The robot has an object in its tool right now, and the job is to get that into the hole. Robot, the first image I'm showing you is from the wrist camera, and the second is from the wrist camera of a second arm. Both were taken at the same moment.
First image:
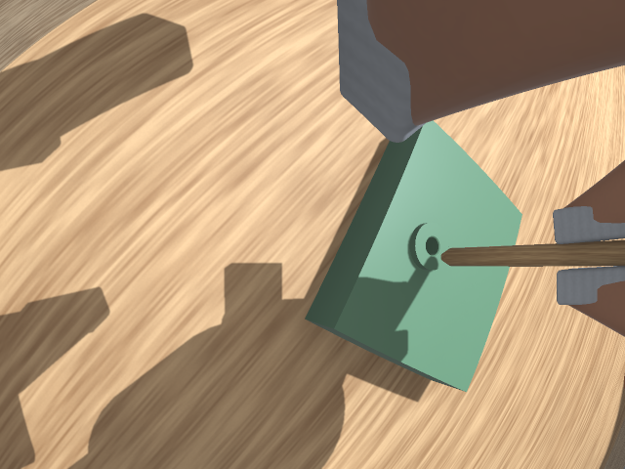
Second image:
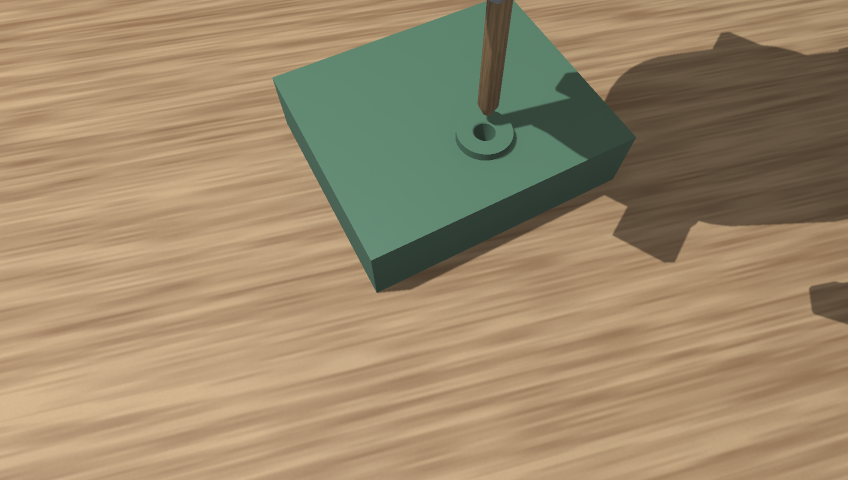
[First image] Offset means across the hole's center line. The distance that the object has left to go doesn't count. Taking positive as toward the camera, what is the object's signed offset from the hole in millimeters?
-1.8 mm

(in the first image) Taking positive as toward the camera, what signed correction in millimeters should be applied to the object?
+1.8 mm

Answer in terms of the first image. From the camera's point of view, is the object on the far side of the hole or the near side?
The far side

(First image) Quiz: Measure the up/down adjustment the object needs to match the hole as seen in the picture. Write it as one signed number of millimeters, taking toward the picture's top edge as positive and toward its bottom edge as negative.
+4.2 mm

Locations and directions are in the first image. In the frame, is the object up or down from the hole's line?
It's down from the line in the frame.

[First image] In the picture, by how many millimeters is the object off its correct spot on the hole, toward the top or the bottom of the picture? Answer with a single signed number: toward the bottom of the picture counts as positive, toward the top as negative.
+4.2 mm

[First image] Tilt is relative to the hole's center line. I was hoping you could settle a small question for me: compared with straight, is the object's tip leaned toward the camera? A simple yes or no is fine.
Yes

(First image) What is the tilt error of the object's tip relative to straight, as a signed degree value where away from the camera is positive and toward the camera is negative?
-2.7°

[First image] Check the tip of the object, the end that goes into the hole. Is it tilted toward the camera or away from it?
Toward the camera
